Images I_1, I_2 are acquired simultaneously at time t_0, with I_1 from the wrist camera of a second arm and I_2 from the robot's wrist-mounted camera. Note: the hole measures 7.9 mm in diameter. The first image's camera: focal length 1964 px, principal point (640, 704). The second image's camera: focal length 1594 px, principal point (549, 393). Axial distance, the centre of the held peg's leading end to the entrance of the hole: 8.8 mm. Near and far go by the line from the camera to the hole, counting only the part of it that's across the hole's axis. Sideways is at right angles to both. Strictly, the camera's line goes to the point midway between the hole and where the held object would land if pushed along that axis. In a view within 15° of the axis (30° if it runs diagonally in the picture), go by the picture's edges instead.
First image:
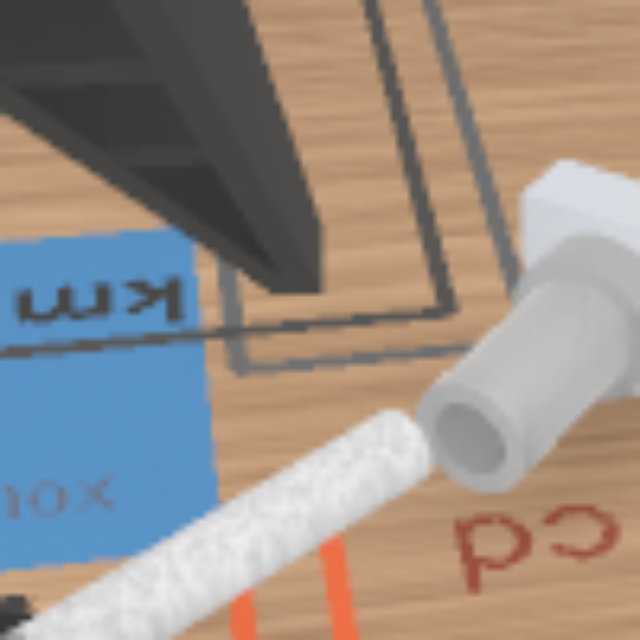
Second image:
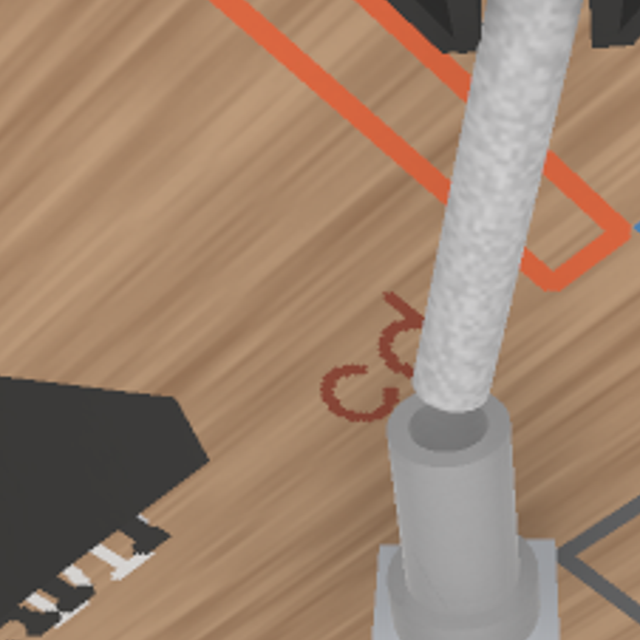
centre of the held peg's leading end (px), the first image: (407, 442)
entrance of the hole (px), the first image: (470, 439)
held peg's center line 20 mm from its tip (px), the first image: (236, 547)
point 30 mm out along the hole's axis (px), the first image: (283, 623)
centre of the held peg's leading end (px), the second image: (450, 389)
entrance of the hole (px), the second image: (448, 425)
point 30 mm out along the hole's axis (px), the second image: (423, 162)
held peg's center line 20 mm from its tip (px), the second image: (489, 208)
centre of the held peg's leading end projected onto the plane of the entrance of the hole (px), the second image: (456, 460)
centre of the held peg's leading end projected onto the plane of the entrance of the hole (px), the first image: (460, 392)
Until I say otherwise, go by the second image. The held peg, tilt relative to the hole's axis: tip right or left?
left
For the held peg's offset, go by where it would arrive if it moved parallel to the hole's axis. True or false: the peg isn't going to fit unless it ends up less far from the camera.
False
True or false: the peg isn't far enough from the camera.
True
